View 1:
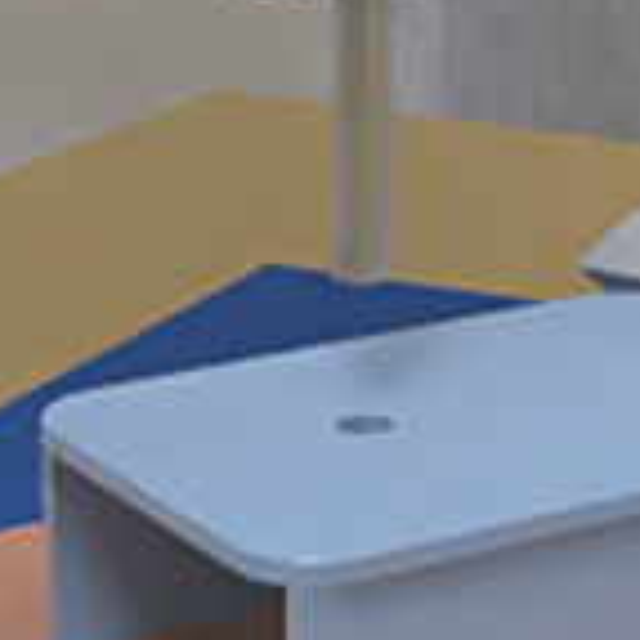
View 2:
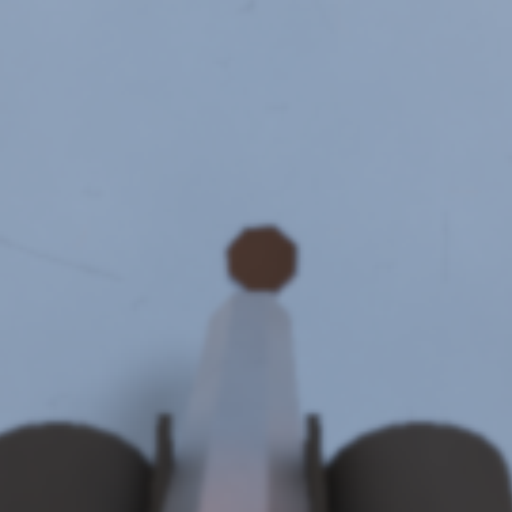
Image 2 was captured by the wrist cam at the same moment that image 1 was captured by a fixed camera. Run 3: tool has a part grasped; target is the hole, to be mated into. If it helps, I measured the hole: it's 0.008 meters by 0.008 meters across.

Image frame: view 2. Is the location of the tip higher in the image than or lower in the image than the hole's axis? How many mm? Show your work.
Tip at [250, 331], hole at [262, 262]
Gap along the axis ≈ 20.1 mm
Pushed straight in, it lands at [251, 293]
Its miss has a component of 30.7 px toward the bottom of the picture
Scale that way ≈ 8.93 px/mm
Offset = 30.7 / 8.93 = 3.4 mm
Final answer: lower, 3.4 mm
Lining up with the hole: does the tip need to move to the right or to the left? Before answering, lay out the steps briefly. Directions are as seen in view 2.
Tip at [250, 331], hole at [262, 262]
Gap along the axis ≈ 20.1 mm
Pushed straight in, it lands at [251, 293]
Its miss has a component of 11.1 px to the left
Scale that way ≈ 9.05 px/mm
Offset = 11.1 / 9.05 = 1.2 mm
Final answer: right
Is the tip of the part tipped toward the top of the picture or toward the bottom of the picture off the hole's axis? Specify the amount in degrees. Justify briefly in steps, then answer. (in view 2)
Tip at [250, 331]
30 mm back along its center line: [244, 415]
If it were straight, that would be at [249, 419]
The difference has a component of 3.6 px toward the top of the picture
At about 13.45 px/mm, that's 3.6 / 13.45 = 0.3 mm
Its rear end leans asin(0.3 / 30) = 1° that way, so its tip points toward the bottom of the picture
Final answer: down, 1°
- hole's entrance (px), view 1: [363, 423]
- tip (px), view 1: [360, 275]
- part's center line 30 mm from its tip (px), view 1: [363, 63]
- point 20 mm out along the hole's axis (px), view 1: [364, 284]
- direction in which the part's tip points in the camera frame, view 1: [-0.04, 0.97, 0.23]
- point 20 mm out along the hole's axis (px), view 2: [263, 295]
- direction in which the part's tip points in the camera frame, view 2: [0.02, -0.21, 0.98]
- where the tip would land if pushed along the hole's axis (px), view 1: [360, 415]
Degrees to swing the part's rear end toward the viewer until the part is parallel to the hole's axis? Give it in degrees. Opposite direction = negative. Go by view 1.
0
